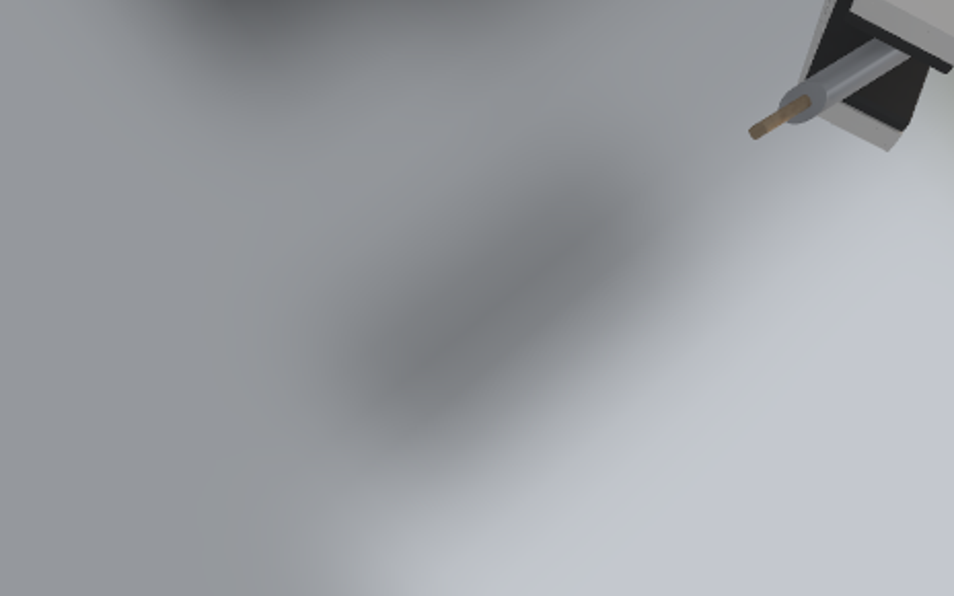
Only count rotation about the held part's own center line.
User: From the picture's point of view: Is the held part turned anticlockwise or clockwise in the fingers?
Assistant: clockwise
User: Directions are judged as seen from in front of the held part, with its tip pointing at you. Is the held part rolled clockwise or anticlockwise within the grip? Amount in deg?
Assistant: 14.8° clockwise
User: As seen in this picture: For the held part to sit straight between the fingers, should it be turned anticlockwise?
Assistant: yes
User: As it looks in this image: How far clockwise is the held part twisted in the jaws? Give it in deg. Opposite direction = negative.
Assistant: 14.8
